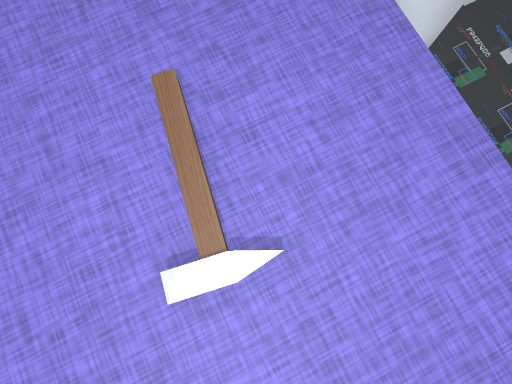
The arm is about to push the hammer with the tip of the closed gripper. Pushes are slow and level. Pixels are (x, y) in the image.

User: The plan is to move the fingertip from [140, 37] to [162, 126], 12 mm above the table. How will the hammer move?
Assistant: It slides along with almost no turn.
